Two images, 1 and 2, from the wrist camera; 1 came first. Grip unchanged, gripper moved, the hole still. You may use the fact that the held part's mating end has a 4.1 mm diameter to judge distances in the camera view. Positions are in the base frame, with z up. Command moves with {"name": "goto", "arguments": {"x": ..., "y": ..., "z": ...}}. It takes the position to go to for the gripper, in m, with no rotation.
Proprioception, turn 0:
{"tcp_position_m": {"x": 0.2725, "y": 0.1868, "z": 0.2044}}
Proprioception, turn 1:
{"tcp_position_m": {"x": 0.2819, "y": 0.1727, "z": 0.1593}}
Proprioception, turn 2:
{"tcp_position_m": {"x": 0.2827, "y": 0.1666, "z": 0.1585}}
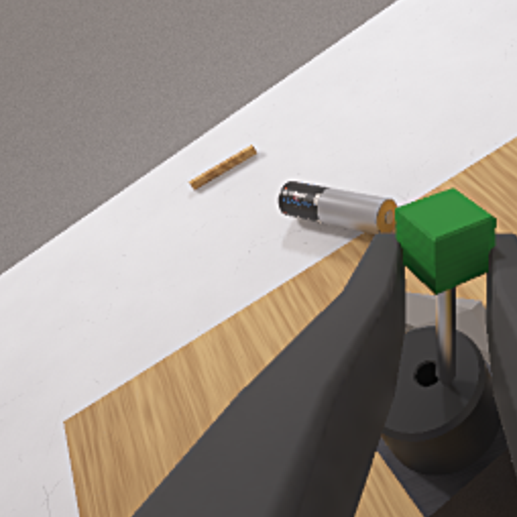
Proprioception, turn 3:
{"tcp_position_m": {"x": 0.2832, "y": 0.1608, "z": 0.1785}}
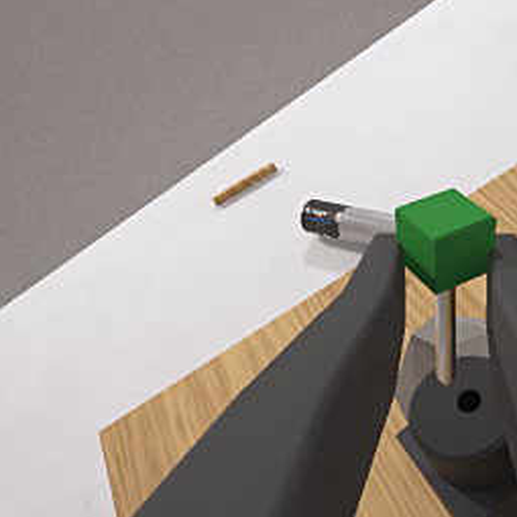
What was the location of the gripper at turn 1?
{"x": 0.2819, "y": 0.1727, "z": 0.1593}

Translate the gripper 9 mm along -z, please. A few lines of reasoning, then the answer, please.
Now at {"x": 0.2832, "y": 0.1608, "z": 0.1785}
Move by {"x": 0.0000, "y": 0.0000, "z": -0.0090}
x: 0.2832 + 0.0000 = 0.2832
y: 0.1608 + 0.0000 = 0.1608
z: 0.1785 - 0.0090 = 0.1695
So: {"name": "goto", "arguments": {"x": 0.2832, "y": 0.1608, "z": 0.1695}}
